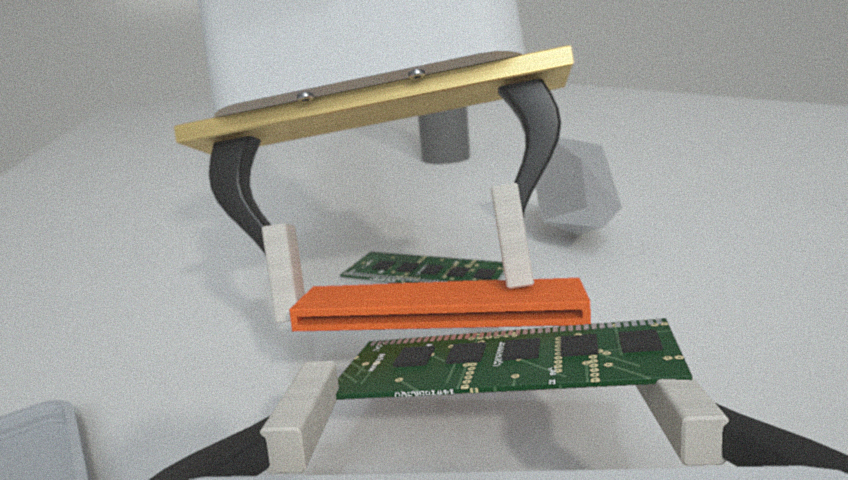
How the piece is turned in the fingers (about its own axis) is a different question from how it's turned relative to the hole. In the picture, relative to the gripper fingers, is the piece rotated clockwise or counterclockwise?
It's rotated counterclockwise.

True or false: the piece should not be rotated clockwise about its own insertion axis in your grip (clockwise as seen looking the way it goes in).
False

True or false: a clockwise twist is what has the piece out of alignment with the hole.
False

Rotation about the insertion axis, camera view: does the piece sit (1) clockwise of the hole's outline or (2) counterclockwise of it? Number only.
2

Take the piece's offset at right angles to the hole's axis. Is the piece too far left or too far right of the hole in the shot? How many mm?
Right, 20.9 mm

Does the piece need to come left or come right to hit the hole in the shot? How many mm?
Left, 20.9 mm

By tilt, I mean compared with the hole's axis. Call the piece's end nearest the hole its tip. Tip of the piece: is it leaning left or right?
Right.

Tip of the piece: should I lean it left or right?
Left.
